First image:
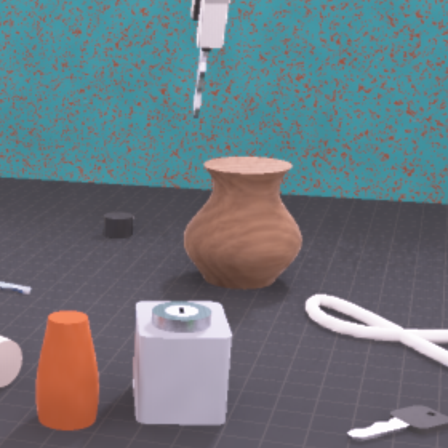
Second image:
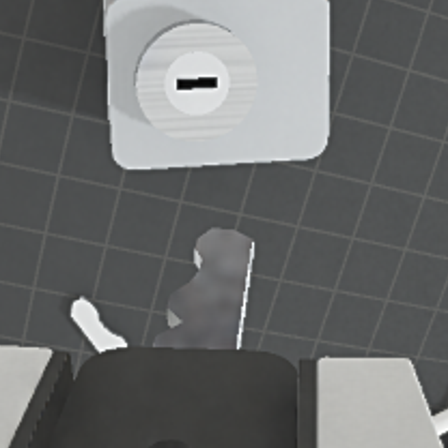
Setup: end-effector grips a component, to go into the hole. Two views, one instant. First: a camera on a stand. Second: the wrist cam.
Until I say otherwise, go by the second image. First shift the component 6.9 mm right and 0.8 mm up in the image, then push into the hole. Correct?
No. Swing the component's rear end 14° right and 3° up in the image, pivoting on its leading end. Then make that move, and slide it straight in.
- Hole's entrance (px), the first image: (181, 310)
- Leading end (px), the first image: (195, 117)
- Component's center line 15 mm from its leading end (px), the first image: (200, 82)
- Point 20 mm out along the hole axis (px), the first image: (184, 268)
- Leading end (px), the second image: (221, 236)
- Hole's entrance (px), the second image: (197, 83)
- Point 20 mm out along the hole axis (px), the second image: (208, 104)
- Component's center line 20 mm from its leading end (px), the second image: (204, 311)
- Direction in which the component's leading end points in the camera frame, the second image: [0.03, -0.40, 0.92]
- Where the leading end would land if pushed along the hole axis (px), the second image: (166, 88)
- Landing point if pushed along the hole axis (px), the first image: (184, 315)
